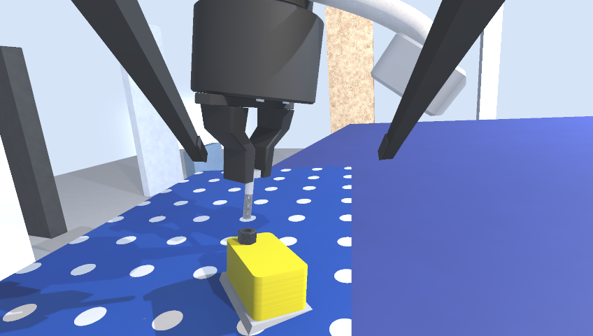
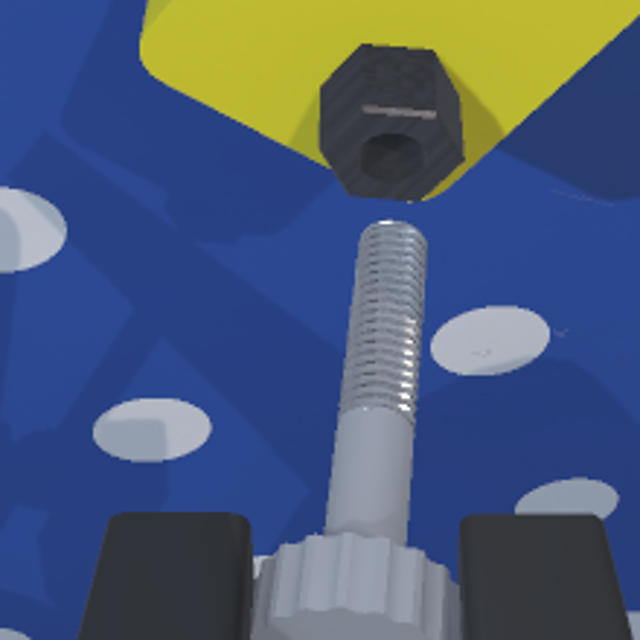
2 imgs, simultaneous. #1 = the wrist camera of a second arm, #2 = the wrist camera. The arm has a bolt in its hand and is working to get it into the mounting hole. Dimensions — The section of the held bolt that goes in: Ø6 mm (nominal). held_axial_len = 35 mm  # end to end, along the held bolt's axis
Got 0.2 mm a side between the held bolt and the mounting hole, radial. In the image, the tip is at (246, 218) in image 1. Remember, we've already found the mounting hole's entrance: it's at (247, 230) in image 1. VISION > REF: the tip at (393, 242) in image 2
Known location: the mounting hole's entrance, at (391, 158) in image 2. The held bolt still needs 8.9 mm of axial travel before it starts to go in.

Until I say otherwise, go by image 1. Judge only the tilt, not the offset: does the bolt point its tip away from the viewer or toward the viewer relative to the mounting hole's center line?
Toward

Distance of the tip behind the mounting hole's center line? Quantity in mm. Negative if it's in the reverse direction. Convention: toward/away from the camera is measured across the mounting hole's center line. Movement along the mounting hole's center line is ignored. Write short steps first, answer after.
Image 1: tip at (246, 218), mounting hole at (247, 230)
Image 2: tip at (393, 242), mounting hole at (391, 158)
Let g be the gap along the axis, d the offset away from image 1's camera, and s the offset to the right in image 1
s ≈ -0.5 mm
In image 1 it looks 8.5 mm out along the axis: 0.93 g + 0.35 d = 8.5
In image 2 it looks 0.0 mm across the axis (right is positive): -0.84 d - 0.55 s = 0.0
Solving: g = 9.0 mm, d = 0.3 mm
=> 0.3

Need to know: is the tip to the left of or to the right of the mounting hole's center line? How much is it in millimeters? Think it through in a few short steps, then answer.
Tip at (246, 218), mounting hole at (247, 230)
Gap along the axis ≈ 8.9 mm
Pushed straight in, it lands at (246, 230)
Its miss has a component of 0.8 px to the left
Scale that way ≈ 1.41 px/mm
Offset = 0.8 / 1.41 = 0.6 mm
=> 0.6 mm left

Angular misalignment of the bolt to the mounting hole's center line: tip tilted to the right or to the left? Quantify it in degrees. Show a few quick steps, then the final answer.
Tip at (246, 218)
20 mm back along its center line: (249, 190)
If it were straight, that would be at (247, 191)
The difference has a component of 1.9 px to the right
At about 1.44 px/mm, that's 1.9 / 1.44 = 1.3 mm
Its tail end leans asin(1.3 / 20) = 4° that way, so its tip points to the left
=> 4° left
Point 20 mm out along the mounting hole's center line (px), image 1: (247, 203)
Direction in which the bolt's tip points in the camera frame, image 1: [-0.10, 0.99, 0.09]
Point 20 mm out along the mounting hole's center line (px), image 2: (396, 349)
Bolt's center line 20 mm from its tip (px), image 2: (373, 456)
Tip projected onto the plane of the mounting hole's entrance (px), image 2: (391, 163)

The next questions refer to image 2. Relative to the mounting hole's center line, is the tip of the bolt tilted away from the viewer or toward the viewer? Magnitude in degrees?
1° away

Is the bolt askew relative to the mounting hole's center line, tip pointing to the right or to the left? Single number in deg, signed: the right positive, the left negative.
5

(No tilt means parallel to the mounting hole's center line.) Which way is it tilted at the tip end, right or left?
right
